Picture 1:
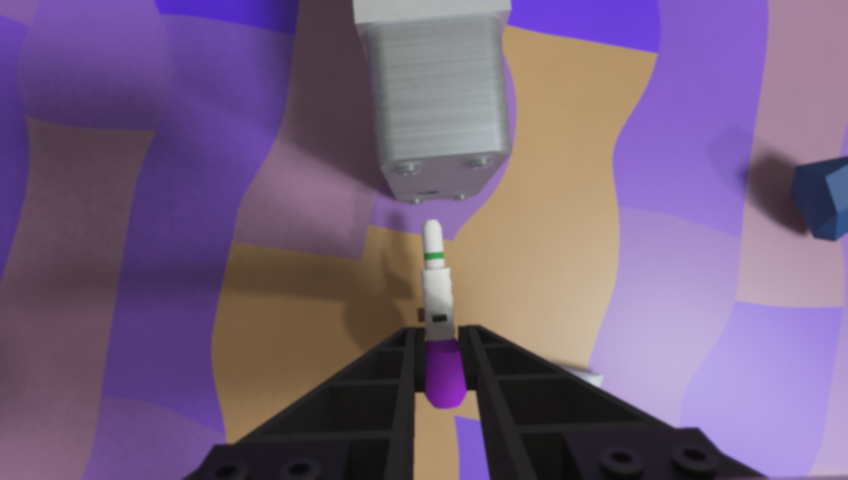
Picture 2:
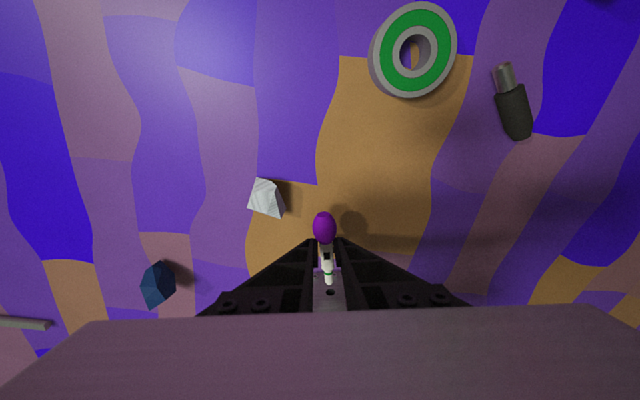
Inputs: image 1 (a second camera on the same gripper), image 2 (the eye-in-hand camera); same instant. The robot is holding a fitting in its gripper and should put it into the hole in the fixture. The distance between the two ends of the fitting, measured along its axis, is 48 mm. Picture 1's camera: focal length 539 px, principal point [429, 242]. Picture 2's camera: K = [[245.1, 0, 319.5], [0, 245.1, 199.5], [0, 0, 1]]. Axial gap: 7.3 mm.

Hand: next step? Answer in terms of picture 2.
It's lined up and straight, so slide it straight in.
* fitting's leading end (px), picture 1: [430, 220]
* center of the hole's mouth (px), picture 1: [427, 193]
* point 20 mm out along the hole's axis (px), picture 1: [434, 269]
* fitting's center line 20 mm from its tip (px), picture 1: [437, 297]
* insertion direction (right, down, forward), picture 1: [-0.09, -1.00, 0.02]
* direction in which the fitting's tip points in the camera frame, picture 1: [-0.09, -1.00, 0.02]
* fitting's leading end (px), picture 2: [329, 283]
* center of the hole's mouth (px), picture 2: [330, 292]
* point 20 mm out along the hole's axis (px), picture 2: [328, 266]
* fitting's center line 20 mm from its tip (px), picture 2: [327, 256]
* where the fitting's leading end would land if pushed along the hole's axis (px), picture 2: [330, 292]
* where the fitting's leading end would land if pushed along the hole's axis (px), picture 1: [428, 193]
